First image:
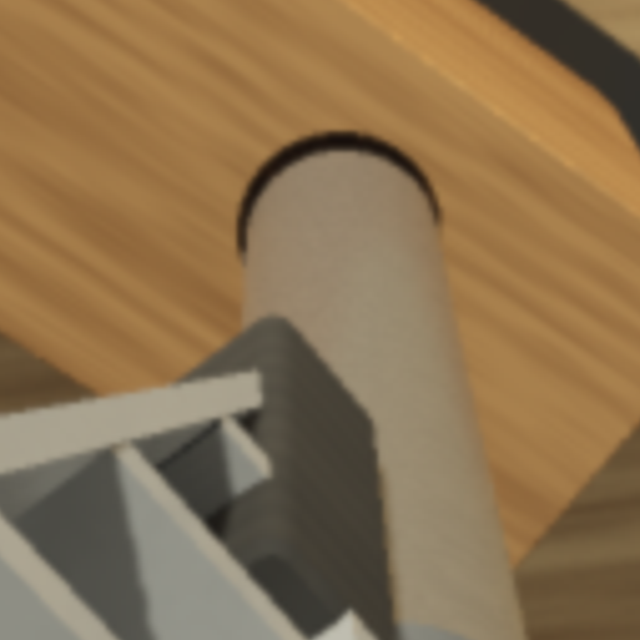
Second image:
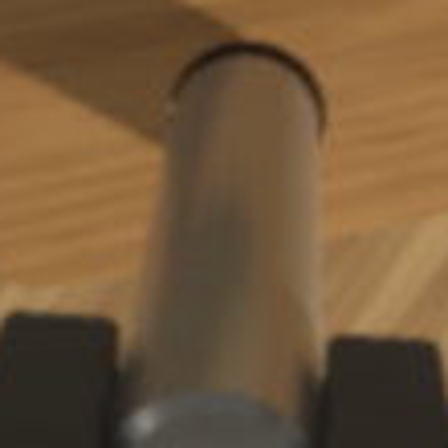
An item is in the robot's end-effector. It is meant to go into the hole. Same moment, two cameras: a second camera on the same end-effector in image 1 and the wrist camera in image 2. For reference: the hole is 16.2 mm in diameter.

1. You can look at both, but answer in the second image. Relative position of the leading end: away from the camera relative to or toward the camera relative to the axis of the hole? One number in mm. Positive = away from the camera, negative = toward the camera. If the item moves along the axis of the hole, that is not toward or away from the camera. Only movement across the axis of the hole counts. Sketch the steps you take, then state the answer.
The second image: leading end at (244, 122), hole at (246, 115)
The first image: leading end at (341, 240), hole at (339, 231)
Let g be the gap along the axis, d the offset away from the second image's camera, and s the offset to the right in the second image
s ≈ -0.1 mm
In the second image it looks 0.7 mm out along the axis: 0.32 g + 0.95 d = 0.7
In the first image it looks 0.7 mm out along the axis: 0.3 g - 0.51 d - 0.81 s = 0.7
Solving: g = 2.1 mm, d = 0.0 mm
Answer: 0.0
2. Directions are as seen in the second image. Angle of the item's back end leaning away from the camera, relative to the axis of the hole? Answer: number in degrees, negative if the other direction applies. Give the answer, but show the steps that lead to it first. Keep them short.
If it were straight, the item would be seen about 19° from end-on
It's seen about 19° from end-on
Its back end leans 19 - 19 = 0°
Answer: 0
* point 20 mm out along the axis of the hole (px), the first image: (347, 318)
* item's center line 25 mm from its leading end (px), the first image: (351, 356)
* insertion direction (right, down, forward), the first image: [-0.01, -0.42, 0.91]
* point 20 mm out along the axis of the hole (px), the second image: (240, 184)
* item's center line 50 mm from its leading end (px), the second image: (225, 326)
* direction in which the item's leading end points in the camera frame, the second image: [-0.09, -0.24, 0.97]
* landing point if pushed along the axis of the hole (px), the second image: (245, 115)
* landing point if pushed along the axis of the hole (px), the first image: (340, 232)
